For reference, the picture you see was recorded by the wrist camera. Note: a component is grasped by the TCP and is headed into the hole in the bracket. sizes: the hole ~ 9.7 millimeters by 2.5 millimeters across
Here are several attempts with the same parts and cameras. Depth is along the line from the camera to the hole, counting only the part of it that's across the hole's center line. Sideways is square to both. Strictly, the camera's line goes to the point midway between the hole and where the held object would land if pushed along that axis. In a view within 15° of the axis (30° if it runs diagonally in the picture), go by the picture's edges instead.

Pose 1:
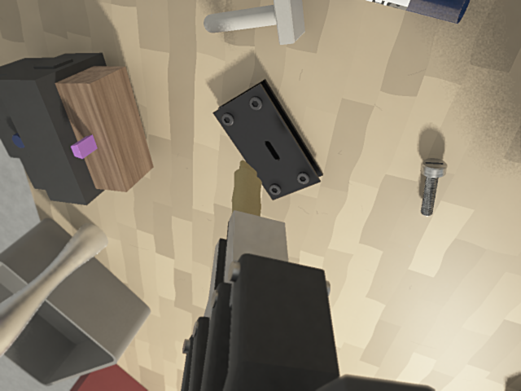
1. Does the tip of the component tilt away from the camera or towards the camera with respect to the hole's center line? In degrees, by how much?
Towards, 4°
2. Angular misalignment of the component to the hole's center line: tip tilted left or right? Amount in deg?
Left, 22°
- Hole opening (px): (271, 151)

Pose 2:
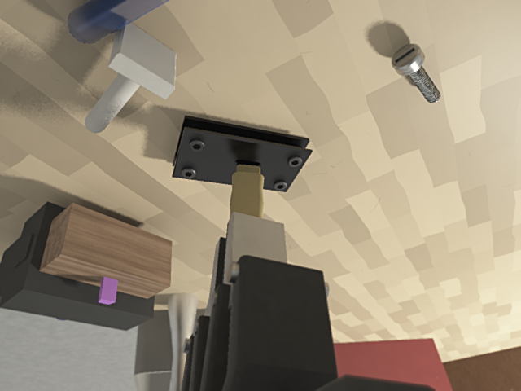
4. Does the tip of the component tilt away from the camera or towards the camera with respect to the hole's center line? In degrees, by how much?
Away, 5°
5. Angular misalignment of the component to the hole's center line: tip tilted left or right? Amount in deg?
Right, 7°
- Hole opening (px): (248, 163)

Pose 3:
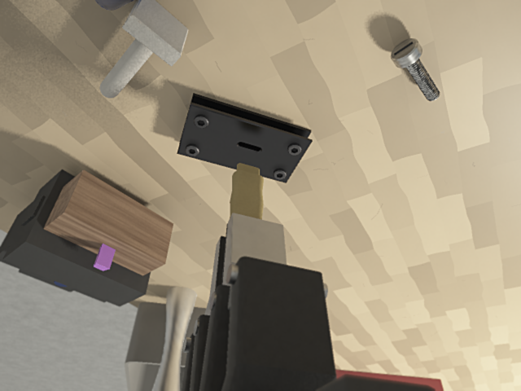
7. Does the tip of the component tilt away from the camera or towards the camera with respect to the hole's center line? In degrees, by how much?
0°
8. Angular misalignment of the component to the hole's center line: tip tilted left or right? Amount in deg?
0°
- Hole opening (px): (249, 147)

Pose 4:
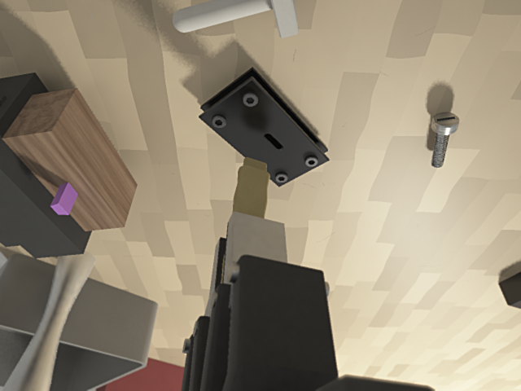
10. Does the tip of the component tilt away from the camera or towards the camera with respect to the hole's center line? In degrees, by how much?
Towards, 4°
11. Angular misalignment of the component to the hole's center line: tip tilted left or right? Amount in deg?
Right, 4°
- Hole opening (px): (273, 142)
